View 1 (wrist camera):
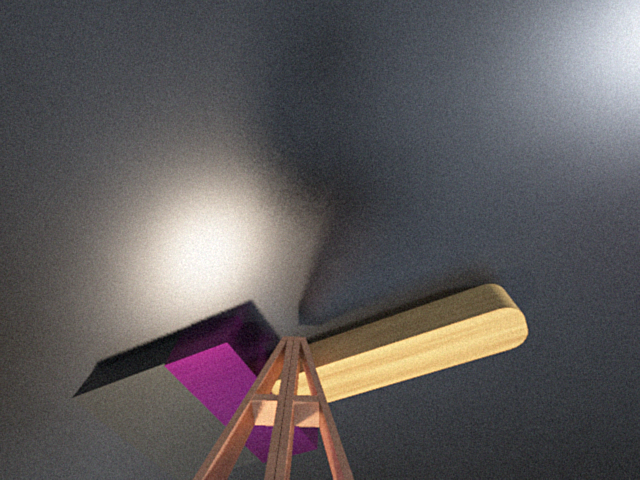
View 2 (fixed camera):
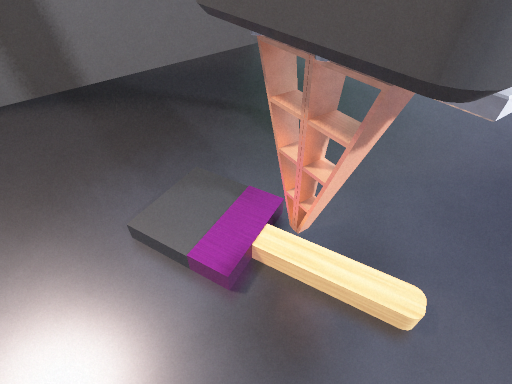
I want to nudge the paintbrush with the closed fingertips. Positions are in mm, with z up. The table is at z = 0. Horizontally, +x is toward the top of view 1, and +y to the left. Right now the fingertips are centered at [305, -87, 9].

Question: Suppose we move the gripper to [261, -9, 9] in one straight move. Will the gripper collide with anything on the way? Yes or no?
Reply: Yes

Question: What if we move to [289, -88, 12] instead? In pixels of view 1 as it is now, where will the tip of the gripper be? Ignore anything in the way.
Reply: [299, 384]

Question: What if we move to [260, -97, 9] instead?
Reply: [323, 426]
